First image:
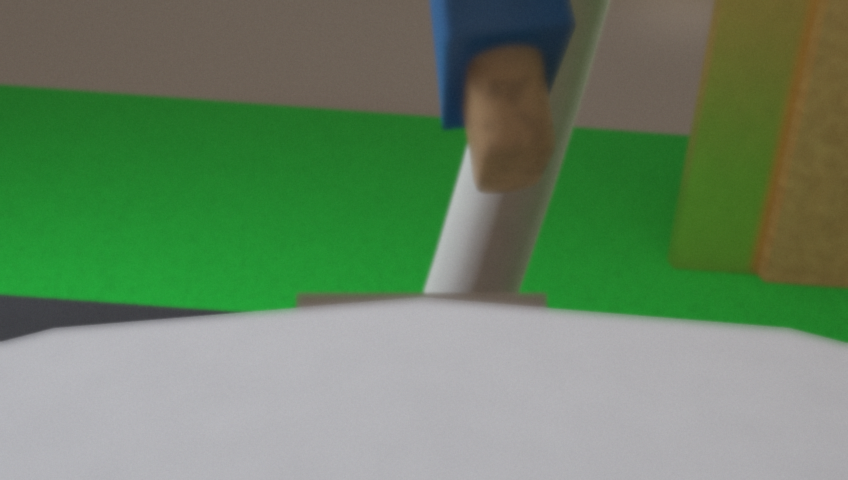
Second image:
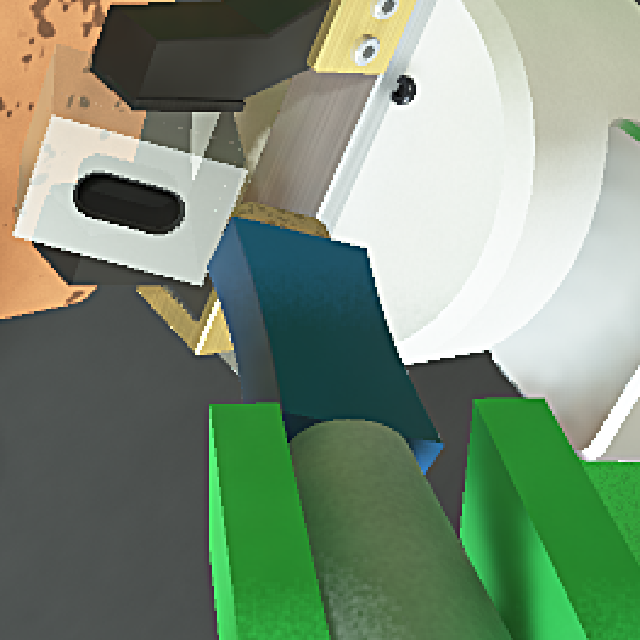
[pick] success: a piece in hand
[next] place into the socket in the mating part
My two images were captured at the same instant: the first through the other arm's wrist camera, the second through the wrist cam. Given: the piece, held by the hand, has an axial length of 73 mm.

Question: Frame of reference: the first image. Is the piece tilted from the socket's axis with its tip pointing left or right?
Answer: Right

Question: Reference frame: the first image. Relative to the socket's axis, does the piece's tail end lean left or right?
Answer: Left

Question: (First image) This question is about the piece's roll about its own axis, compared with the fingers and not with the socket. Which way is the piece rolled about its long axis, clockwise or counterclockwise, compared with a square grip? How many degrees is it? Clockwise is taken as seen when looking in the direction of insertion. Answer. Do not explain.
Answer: 21° clockwise

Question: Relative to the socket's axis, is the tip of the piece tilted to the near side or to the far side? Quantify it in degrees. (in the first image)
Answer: 6° to the far side

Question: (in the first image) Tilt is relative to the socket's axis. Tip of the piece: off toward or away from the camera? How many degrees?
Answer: Away, 6°

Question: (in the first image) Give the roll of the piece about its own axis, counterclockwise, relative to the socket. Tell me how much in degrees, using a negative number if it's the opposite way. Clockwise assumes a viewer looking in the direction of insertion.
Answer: -1

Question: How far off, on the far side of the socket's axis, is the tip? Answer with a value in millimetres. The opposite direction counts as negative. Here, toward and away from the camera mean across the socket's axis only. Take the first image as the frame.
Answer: -18

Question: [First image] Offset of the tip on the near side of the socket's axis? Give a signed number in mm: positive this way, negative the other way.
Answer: +18
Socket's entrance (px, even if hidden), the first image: (421, 326)
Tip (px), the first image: (512, 170)
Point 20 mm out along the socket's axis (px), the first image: (421, 138)
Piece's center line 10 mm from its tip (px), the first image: (494, 53)
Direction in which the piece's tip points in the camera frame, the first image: [0.12, 0.97, -0.20]
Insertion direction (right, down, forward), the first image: [0.00, 0.96, -0.29]
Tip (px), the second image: (277, 224)
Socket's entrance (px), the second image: (129, 203)
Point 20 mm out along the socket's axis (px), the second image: (134, 275)
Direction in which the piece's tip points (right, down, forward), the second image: [-0.08, -0.57, 0.82]
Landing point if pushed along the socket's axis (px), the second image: (268, 194)
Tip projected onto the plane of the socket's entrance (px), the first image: (516, 281)
